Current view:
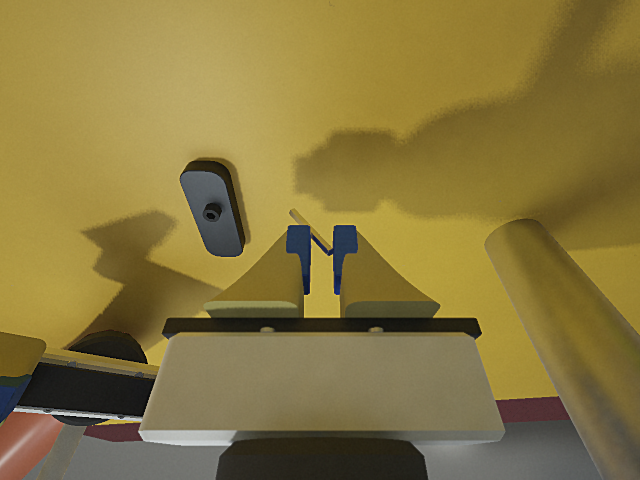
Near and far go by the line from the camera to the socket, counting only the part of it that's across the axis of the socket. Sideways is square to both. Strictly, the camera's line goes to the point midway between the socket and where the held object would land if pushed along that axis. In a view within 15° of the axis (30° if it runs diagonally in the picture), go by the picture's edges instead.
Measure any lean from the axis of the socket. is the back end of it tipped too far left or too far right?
right
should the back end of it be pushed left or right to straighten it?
left
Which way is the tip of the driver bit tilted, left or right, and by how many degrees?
Left, 32 degrees
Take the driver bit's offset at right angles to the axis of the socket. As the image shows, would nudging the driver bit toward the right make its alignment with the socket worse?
Yes
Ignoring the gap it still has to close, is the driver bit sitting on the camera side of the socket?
Yes
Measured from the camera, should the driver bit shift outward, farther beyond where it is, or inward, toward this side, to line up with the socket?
Outward
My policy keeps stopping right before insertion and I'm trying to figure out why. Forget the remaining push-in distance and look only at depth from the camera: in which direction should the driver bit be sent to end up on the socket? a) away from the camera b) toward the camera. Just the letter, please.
a
